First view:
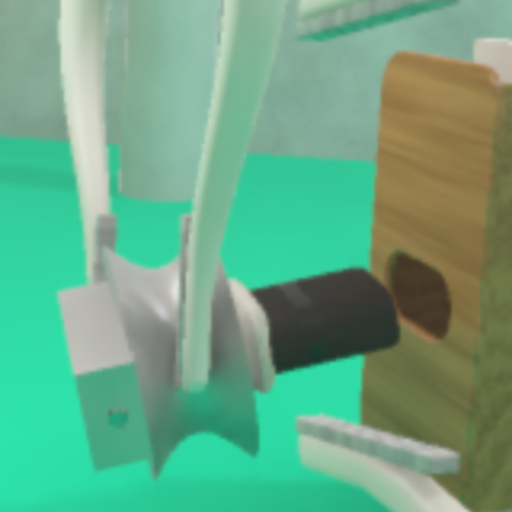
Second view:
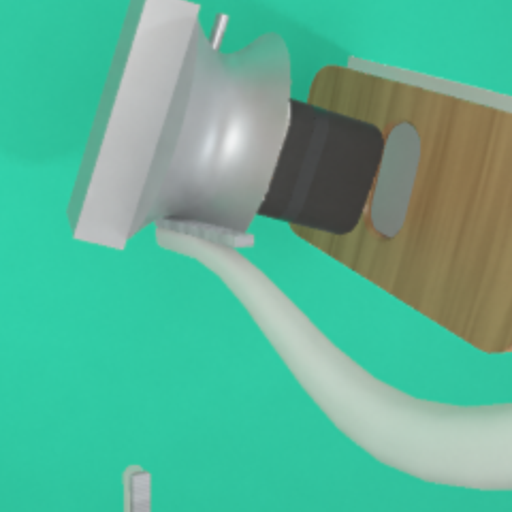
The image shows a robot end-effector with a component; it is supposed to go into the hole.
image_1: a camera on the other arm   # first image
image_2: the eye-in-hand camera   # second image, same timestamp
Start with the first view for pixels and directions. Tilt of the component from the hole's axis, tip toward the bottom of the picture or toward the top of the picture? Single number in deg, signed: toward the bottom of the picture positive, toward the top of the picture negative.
-9
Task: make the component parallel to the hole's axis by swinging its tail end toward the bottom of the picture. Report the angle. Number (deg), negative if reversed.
-9
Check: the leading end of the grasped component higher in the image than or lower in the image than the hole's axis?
lower
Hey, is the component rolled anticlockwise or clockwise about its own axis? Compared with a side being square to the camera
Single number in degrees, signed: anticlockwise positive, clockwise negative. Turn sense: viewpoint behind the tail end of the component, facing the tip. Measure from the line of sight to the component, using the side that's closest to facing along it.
-20
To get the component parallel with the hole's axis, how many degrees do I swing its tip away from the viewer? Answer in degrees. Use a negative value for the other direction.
11
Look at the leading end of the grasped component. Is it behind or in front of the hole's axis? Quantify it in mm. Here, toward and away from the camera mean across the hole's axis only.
in front, 0.6 mm
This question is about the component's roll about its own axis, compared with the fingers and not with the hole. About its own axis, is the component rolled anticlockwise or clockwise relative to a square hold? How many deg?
clockwise, 9°
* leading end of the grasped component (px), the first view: [378, 304]
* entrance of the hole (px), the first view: [415, 295]
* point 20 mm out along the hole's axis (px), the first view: [334, 299]
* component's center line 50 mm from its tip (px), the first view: [162, 353]
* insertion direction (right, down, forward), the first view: [0.95, -0.03, 0.31]
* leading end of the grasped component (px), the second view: [360, 181]
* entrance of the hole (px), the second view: [391, 180]
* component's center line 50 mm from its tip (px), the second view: [182, 130]
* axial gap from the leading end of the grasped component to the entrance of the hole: 9.6 mm
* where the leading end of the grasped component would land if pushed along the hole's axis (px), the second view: [386, 183]
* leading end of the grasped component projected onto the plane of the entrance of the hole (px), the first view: [417, 302]
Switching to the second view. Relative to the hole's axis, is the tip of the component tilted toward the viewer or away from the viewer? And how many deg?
toward, 10°
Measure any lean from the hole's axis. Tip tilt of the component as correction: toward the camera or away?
As correction, the tip should be tilted 10° away from the camera.
